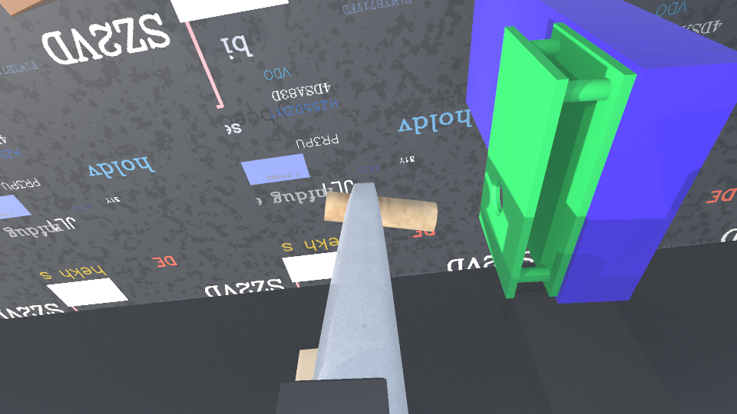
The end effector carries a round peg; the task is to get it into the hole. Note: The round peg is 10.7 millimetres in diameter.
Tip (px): (433, 216)
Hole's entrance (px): (496, 196)
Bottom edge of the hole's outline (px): (497, 213)
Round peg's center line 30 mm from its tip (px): (351, 208)
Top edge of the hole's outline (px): (495, 180)
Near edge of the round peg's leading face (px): (437, 217)
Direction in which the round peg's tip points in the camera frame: [0.99, 0.11, 0.06]
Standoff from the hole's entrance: 22 mm
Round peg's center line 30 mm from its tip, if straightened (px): (351, 221)
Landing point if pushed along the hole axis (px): (496, 213)
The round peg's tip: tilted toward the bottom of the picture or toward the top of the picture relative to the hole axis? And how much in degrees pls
Down, 9.2 deg
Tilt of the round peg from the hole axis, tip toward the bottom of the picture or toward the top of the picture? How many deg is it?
Down, 9.2 deg
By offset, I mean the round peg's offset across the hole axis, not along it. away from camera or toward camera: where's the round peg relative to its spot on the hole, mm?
away from camera, 2 mm
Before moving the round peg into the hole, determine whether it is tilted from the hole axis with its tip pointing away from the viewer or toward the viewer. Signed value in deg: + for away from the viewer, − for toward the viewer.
6.2
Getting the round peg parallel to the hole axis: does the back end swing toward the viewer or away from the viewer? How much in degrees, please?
Away, 6.2 deg
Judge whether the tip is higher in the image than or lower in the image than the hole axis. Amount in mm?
Lower, 6 mm
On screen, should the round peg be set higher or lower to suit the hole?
higher
